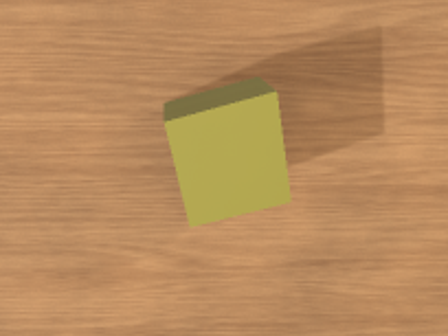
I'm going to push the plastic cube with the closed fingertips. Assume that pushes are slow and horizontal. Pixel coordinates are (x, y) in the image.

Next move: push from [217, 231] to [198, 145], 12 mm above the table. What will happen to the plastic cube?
It slides, and turns clockwise by about 30° (seen from above).
